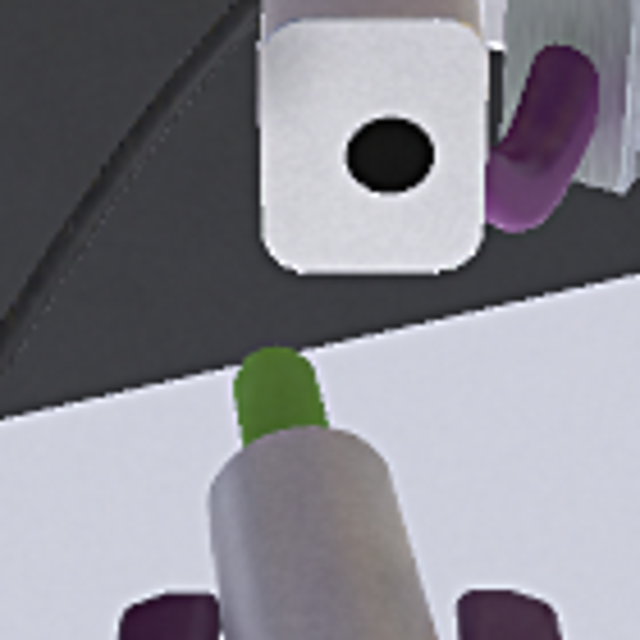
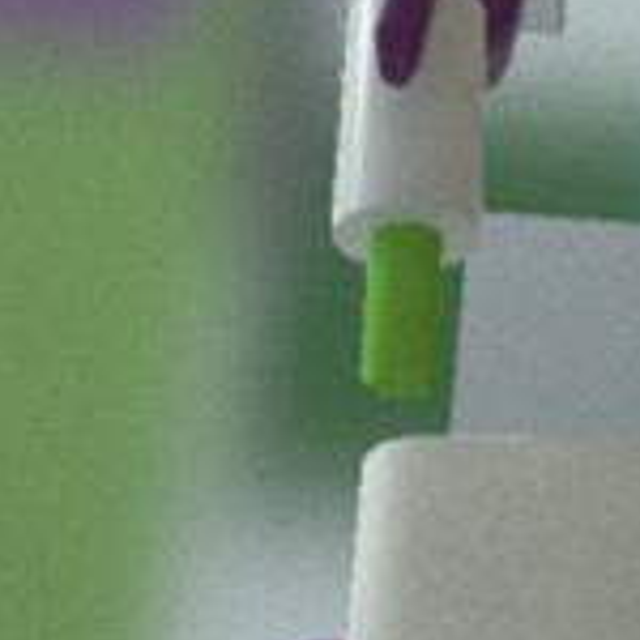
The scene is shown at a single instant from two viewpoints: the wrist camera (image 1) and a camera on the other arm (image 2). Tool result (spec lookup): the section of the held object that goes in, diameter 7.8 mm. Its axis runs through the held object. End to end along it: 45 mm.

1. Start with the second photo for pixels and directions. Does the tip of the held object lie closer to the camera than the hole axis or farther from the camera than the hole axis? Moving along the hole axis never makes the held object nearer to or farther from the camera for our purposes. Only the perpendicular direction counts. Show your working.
The second photo: tip at (399, 386), hole at (527, 489)
The first photo: tip at (272, 374), hole at (389, 155)
Let g be the gap along the axis, d the offset away from the second photo's camera, and s the offset to the right in the second photo
s ≈ -12.4 mm
In the second photo it looks 9.9 mm out along the axis: 0.89 g - 0.46 d - 0.02 s = 9.9
In the first photo it looks -12.1 mm across the axis (right is positive): -1.0 d + 0.01 s = -12.1
Solving: g = 17.0 mm, d = 12.0 mm
Answer: farther

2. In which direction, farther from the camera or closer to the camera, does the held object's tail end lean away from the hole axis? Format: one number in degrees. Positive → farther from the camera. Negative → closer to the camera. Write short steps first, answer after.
Tip at (399, 386)
30 mm back along its center line: (411, 128)
If it were straight, that would be at (416, 154)
The difference has a component of 28.7 px closer to the camera
At about 5.69 px/mm, that's 28.7 / 5.69 = 5.0 mm
Its tail end leans asin(5.0 / 30) = 10° that way, so its tip points farther from the camera
Answer: -10
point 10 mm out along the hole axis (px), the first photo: (393, 212)
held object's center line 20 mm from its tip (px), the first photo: (306, 531)
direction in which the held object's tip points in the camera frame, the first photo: [-0.17, -0.41, 0.90]
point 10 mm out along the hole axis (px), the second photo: (528, 388)
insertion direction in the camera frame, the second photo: [0.01, 0.73, -0.69]
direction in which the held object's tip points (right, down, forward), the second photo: [0.02, 0.83, -0.56]
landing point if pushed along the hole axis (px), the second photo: (387, 547)
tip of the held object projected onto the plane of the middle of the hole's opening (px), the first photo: (277, 267)

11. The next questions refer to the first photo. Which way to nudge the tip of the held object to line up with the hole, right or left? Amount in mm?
11.3 mm right

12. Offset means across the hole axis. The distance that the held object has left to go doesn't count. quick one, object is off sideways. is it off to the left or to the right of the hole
to the left
